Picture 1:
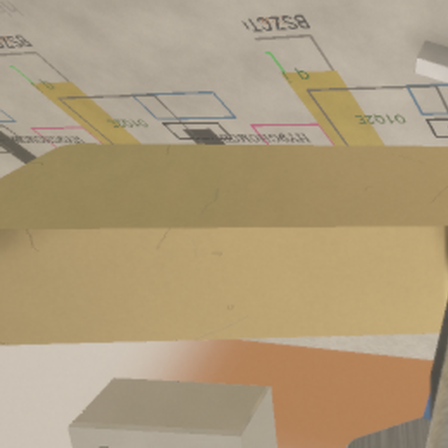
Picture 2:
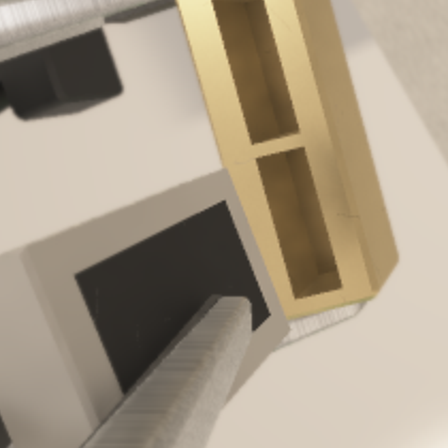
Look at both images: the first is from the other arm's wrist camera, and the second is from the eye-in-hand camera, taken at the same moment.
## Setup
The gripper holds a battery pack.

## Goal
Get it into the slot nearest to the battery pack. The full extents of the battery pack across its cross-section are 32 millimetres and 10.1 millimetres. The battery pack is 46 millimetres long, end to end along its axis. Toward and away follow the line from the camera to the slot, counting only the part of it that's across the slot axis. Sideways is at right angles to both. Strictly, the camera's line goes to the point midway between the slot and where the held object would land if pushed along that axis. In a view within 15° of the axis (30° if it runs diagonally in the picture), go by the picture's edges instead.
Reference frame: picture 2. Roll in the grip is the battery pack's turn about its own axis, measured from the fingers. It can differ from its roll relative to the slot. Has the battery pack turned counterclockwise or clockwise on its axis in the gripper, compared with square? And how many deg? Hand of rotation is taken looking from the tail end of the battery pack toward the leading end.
Counterclockwise, 21.4°
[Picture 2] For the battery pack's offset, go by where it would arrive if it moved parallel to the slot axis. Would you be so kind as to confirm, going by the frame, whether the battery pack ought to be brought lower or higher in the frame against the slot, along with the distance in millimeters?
Lower, 1.2 mm
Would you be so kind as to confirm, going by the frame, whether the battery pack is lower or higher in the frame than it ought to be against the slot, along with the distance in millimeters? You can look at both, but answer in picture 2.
Higher, 1.2 mm
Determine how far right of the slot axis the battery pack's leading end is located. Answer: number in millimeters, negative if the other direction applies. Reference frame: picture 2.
-1.9
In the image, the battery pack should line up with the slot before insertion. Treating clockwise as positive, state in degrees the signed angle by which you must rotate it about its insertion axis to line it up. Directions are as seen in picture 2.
+5.8°
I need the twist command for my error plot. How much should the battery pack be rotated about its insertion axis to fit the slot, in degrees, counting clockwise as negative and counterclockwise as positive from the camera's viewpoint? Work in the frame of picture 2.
-5.8°
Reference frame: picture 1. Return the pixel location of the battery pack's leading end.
(173, 403)
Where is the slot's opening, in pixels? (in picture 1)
(151, 285)
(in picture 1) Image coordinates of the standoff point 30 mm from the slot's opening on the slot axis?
(172, 413)
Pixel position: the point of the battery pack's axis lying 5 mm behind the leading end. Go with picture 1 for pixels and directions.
(177, 423)
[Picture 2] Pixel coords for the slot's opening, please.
(299, 223)
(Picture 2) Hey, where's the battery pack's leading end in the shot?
(234, 257)
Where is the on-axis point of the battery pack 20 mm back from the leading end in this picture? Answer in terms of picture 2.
(170, 302)
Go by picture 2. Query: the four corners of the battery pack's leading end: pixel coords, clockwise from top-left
(180, 186), (226, 170), (288, 327), (243, 342)
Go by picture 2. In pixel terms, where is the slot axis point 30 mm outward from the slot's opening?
(234, 272)
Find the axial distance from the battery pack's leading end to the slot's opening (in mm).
25.7 mm
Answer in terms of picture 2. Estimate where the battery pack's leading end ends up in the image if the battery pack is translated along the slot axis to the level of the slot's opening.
(290, 218)
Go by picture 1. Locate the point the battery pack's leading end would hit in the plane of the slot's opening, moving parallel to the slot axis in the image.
(155, 291)
